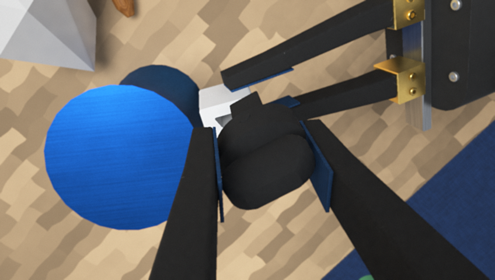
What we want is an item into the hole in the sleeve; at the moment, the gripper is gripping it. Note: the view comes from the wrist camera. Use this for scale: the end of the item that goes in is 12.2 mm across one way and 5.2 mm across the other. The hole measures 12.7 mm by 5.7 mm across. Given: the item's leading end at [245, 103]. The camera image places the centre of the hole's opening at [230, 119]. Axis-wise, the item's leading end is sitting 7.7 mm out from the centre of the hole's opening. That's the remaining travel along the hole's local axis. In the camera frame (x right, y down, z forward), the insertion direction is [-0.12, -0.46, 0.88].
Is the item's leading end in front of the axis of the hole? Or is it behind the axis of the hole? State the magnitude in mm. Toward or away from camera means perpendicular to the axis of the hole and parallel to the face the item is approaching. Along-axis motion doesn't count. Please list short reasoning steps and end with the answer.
Leading end at [245, 103], hole at [230, 119]
Gap along the axis ≈ 7.7 mm
Pushed straight in, it lands at [243, 96]
Its miss has a component of 19.8 px toward the viewer
Scale that way ≈ 2.23 px/mm
Offset = 19.8 / 2.23 = 8.9 mm
Answer: in front, 8.9 mm

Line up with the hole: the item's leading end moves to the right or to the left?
left

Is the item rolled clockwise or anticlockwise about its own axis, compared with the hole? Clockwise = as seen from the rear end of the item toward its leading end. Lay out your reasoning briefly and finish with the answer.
Across its leading end, its midline runs from [233, 109] to [258, 96]
Matched to the hole, that would run from [231, 106] to [259, 99]
So it's rolled about 14° anticlockwise
Answer: anticlockwise

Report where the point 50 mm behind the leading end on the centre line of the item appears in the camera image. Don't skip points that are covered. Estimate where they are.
[267, 170]

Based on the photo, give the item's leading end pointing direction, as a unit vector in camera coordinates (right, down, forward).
[-0.12, -0.46, 0.88]

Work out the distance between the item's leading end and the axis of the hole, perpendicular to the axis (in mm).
11.7 mm
